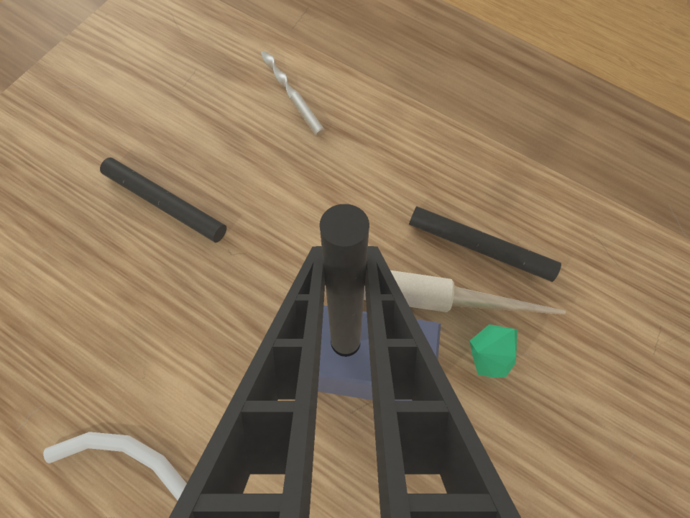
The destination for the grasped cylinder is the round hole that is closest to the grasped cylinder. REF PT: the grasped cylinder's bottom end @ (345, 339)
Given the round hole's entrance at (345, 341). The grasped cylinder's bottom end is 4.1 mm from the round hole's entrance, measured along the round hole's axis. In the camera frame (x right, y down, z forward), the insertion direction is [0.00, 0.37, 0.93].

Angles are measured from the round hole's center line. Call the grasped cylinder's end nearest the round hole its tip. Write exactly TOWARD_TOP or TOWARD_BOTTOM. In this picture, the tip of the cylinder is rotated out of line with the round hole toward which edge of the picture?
TOWARD_BOTTOM
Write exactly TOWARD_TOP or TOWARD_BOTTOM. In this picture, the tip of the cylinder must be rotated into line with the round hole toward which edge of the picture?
TOWARD_TOP
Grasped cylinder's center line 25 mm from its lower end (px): (345, 311)
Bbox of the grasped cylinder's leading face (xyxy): [330, 325, 360, 353]
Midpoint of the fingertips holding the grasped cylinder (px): (344, 264)
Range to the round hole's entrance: 16.1 cm
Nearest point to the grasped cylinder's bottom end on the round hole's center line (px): (345, 339)
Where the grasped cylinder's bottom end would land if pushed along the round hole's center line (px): (345, 341)
